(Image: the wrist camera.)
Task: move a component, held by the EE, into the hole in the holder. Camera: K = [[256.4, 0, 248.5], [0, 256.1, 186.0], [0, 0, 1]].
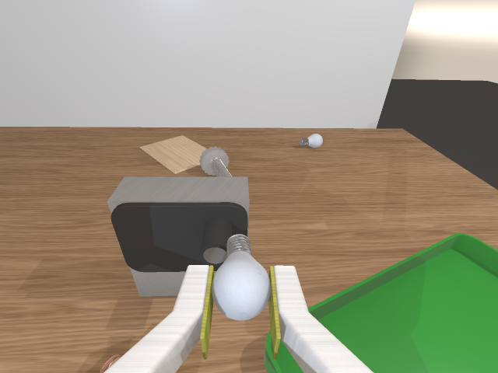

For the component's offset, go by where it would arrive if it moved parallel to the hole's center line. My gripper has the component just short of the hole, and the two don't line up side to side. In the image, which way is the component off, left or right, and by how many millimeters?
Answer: Right, 11.7 mm
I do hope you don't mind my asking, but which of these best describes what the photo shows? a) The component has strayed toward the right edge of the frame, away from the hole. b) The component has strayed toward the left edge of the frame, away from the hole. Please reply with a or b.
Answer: a
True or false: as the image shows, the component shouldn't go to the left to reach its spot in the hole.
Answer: False
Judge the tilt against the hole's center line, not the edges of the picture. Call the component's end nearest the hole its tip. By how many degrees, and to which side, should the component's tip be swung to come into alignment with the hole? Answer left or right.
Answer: 2 degrees, right
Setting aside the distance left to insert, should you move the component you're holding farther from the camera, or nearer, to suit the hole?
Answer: Farther
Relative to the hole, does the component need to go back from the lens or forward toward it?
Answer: Back from the lens, 14.3 mm.
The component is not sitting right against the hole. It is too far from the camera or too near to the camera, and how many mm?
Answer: Too near to the camera, by 14.3 mm.
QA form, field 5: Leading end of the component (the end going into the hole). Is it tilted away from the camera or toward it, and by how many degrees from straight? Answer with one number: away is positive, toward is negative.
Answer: 2°
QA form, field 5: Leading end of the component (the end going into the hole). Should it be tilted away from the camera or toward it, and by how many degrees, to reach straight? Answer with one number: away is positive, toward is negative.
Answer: -2°
